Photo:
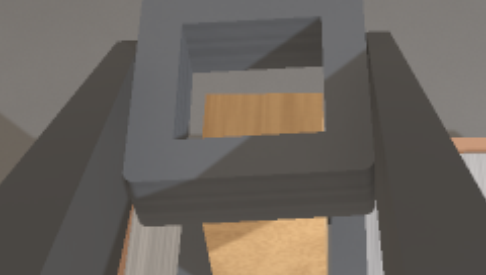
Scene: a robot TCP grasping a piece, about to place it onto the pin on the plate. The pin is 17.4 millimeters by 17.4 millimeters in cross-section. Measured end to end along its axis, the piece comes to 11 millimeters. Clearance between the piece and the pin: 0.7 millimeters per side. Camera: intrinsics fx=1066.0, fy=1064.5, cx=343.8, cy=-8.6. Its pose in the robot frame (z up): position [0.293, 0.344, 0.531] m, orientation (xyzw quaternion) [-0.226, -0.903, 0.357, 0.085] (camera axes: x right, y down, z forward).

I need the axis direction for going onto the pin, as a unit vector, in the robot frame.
[0.00, 0.00, -1.00]

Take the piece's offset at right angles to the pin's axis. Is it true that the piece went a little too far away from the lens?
No

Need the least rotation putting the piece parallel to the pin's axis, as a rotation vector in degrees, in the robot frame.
[0, -2, 0]

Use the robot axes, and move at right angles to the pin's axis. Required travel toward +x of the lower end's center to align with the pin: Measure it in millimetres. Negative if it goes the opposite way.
-1.1

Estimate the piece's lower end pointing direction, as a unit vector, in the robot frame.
[-0.03, 0.00, -1.00]

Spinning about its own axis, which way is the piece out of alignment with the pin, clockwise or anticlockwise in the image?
It's out anticlockwise.

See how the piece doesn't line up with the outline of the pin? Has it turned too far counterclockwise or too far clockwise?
counterclockwise

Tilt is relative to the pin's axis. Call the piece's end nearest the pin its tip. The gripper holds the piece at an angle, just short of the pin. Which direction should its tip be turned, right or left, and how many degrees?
Left, 2 degrees

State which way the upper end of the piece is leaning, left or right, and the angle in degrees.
Left, 2 degrees
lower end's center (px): (258, 123)
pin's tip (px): (262, 141)
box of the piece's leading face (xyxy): [137, 33, 376, 228]
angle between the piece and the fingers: 65°
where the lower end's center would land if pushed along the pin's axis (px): (261, 156)
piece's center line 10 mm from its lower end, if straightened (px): (253, 78)
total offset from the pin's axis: 2.5 mm
